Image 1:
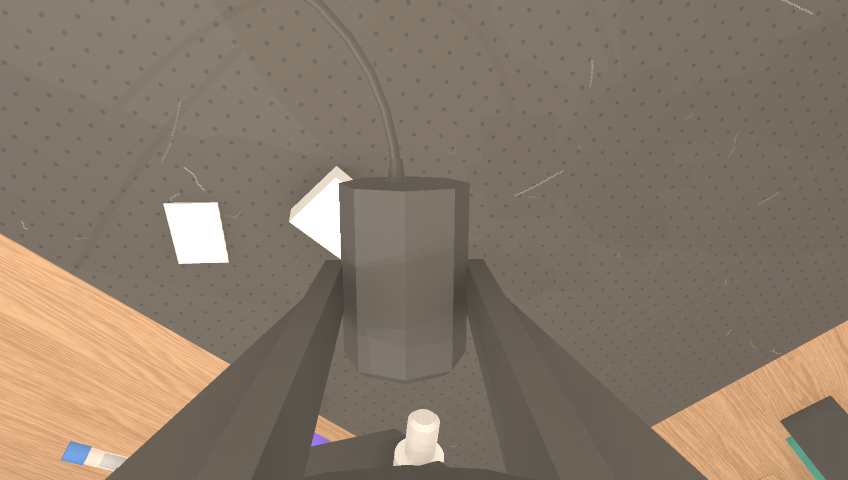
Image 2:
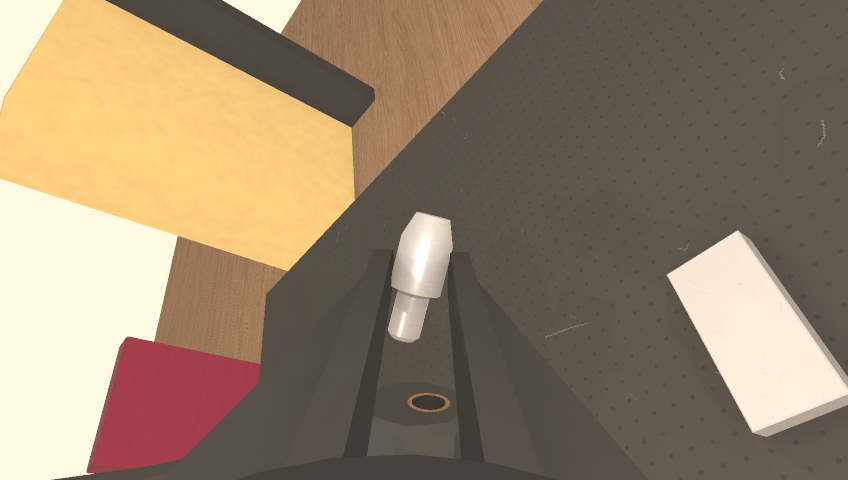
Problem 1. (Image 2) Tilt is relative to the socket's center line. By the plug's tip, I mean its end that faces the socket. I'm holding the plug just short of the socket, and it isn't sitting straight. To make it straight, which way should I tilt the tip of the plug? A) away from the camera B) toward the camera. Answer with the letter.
A
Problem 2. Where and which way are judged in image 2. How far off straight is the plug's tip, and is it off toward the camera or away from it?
3°, toward the camera
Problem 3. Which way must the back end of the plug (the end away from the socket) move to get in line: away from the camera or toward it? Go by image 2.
Toward it
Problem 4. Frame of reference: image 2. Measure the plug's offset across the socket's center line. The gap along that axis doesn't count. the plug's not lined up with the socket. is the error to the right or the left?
to the left
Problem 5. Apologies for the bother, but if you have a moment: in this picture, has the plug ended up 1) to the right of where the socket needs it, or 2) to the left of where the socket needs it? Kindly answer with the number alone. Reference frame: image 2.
2
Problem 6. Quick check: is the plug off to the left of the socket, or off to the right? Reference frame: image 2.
It's off to the left.
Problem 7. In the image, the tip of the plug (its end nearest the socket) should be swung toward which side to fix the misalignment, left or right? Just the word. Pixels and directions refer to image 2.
right
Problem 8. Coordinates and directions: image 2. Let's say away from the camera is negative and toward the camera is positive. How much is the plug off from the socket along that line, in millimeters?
-3.4 mm
